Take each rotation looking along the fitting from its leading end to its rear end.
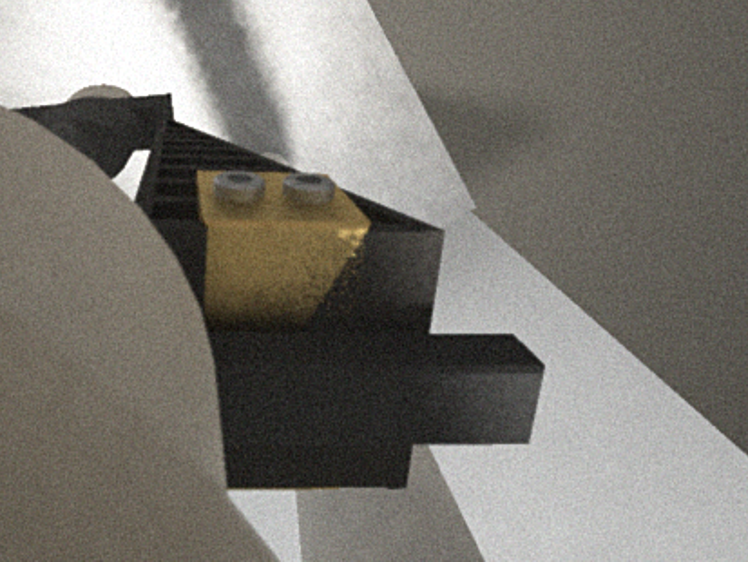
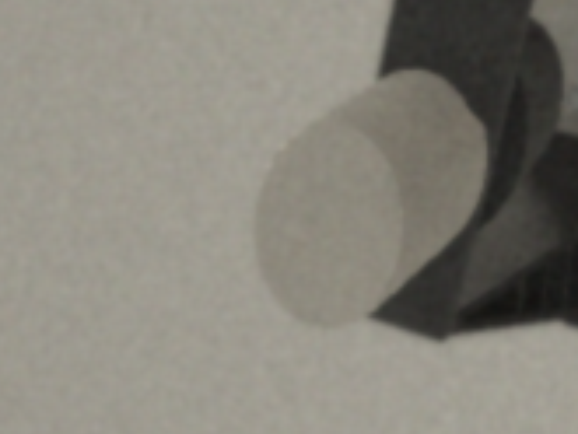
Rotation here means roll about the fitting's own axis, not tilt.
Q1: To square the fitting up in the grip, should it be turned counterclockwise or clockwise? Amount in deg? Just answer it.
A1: Counterclockwise, 7°

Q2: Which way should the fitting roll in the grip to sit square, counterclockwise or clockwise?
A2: Counterclockwise
